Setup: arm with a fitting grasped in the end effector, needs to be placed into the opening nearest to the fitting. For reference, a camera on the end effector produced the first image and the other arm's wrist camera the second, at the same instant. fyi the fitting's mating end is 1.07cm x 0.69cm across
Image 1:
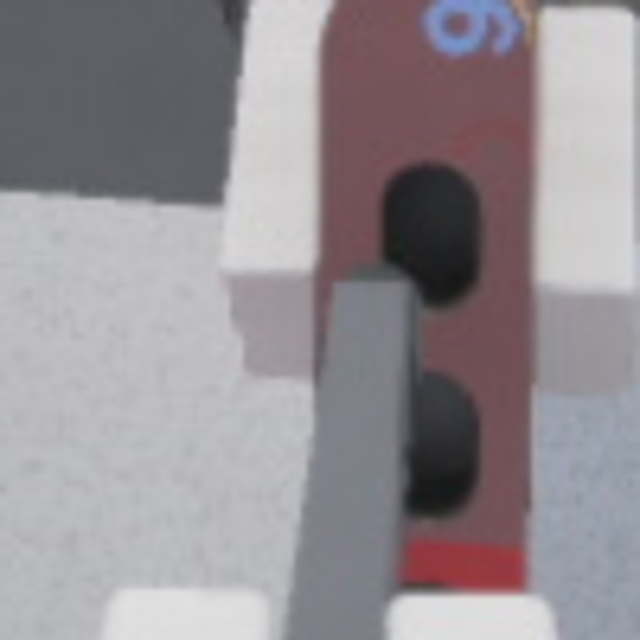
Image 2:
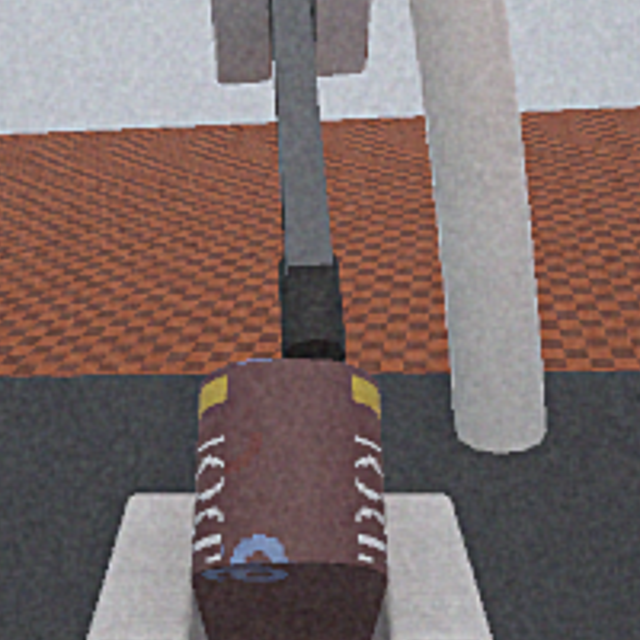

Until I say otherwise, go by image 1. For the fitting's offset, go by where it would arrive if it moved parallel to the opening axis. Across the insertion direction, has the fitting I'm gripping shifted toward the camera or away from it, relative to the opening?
It has shifted away from the camera.
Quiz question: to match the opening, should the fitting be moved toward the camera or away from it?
Toward it
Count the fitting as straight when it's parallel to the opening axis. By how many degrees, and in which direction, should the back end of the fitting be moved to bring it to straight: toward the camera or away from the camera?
3°, toward the camera
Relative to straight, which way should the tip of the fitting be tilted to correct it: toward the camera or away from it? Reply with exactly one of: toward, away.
away
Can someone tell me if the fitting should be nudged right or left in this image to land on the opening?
It should be nudged right.
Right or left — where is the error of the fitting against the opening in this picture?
Left
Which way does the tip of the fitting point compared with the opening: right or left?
Left
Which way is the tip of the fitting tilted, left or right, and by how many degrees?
Left, 4 degrees
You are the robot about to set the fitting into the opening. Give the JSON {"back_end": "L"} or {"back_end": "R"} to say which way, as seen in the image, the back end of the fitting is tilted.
{"back_end": "R"}
